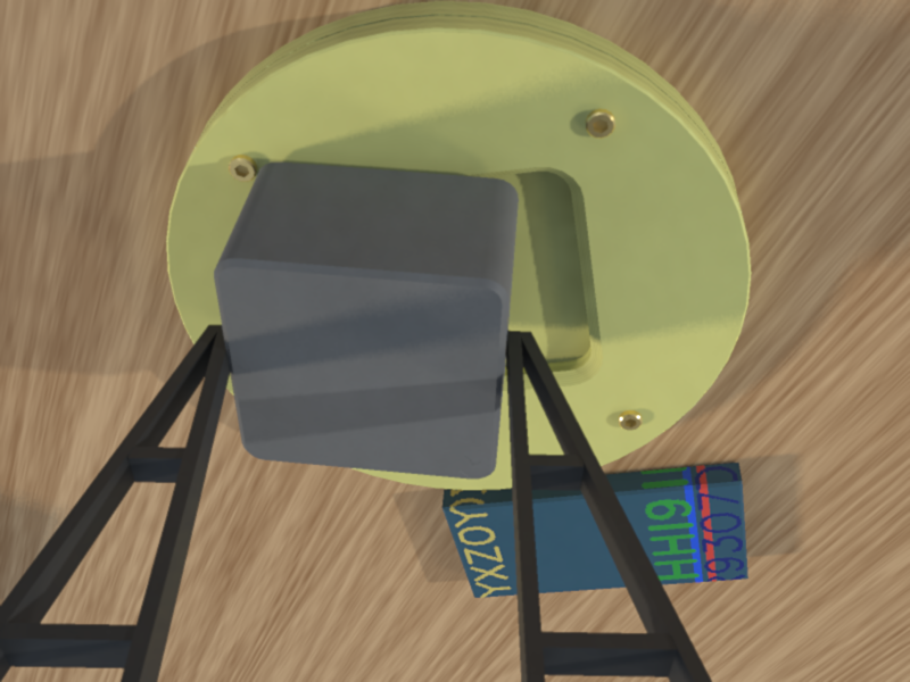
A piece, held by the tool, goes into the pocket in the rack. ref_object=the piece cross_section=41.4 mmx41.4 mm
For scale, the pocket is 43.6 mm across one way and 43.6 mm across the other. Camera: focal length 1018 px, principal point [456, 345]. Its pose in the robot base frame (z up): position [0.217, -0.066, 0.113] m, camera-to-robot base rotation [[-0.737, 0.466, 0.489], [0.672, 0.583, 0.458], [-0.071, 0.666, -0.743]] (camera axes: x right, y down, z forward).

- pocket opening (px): [456, 295]
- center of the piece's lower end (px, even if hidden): [389, 272]
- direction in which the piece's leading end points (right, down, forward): [0.10, -0.66, 0.74]
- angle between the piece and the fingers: 6°
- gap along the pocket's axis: 1.9 mm
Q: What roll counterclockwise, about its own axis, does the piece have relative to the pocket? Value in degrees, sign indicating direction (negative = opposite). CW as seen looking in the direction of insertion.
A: -12
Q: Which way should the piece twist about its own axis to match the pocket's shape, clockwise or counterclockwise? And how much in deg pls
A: counterclockwise, 12°
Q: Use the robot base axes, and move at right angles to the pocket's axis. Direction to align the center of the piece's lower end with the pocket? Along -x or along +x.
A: -x
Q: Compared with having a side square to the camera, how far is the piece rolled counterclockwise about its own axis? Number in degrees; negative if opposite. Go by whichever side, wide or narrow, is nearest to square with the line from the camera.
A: 12
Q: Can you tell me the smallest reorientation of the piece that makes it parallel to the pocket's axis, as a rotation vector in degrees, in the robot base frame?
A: [-1, -1, 0]
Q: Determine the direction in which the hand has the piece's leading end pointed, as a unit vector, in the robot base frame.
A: [-0.02, 0.02, -1.00]
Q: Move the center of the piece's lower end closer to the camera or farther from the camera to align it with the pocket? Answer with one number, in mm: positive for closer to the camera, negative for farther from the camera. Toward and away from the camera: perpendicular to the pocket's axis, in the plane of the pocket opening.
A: -4.4
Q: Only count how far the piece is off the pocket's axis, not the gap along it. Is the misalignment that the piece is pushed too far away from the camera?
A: No
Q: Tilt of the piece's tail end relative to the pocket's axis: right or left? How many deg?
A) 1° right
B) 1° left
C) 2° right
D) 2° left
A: D
